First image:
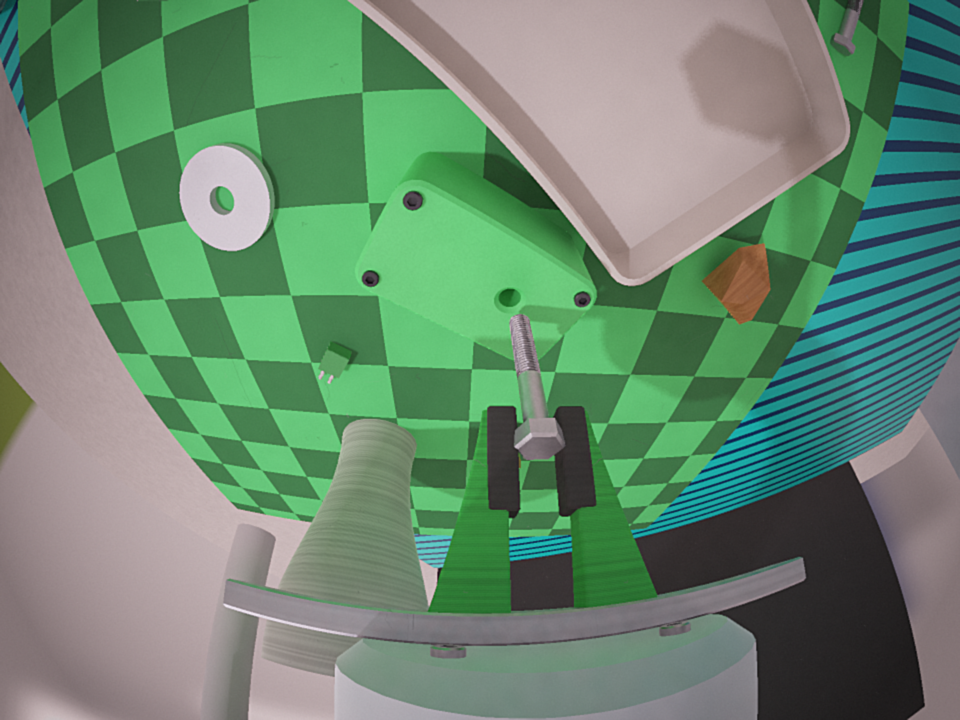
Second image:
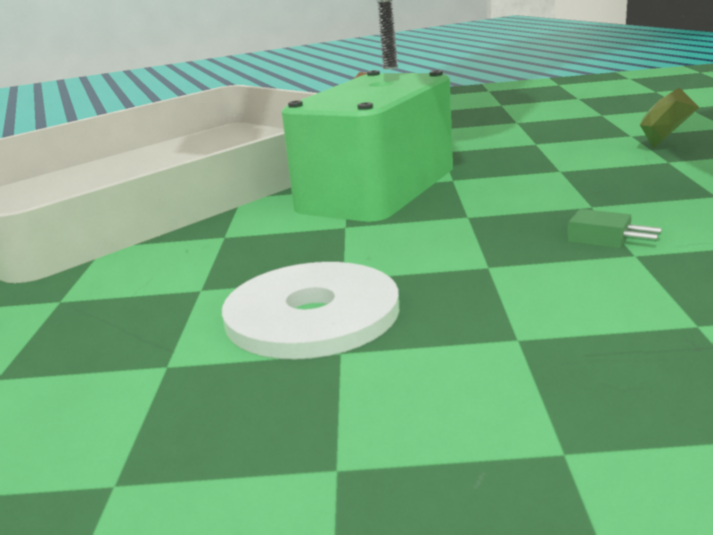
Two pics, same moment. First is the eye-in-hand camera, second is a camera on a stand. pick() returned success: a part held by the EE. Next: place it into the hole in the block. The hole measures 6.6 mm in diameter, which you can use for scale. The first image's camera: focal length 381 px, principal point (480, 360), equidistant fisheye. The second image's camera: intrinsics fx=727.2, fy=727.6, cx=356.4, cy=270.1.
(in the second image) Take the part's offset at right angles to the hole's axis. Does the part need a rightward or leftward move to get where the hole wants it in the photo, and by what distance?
Leftward, 4 mm

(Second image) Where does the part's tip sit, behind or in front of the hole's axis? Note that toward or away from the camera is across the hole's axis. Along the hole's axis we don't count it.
Behind

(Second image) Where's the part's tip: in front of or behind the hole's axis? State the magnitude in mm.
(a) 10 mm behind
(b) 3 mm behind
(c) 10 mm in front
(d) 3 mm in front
b

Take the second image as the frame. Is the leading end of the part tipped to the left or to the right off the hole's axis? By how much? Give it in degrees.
Right, 1 degree

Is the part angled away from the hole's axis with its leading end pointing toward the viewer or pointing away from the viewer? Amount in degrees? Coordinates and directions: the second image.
Toward, 1 degree

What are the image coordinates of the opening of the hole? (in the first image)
(510, 300)

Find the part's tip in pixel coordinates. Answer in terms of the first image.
(519, 321)

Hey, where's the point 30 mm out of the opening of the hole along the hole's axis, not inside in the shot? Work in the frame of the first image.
(518, 374)

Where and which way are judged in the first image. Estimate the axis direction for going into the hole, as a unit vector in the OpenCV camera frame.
[0.00, -0.68, 0.73]

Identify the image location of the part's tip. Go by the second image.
(390, 68)

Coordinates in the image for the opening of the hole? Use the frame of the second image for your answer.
(381, 84)

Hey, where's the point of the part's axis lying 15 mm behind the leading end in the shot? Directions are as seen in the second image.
(386, 25)

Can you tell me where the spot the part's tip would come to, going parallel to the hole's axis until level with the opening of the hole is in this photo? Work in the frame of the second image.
(391, 81)

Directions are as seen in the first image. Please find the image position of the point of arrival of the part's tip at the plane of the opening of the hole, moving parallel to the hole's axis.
(518, 311)

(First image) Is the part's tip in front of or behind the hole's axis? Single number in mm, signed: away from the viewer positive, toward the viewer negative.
4

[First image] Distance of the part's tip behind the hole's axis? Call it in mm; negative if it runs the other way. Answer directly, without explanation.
4
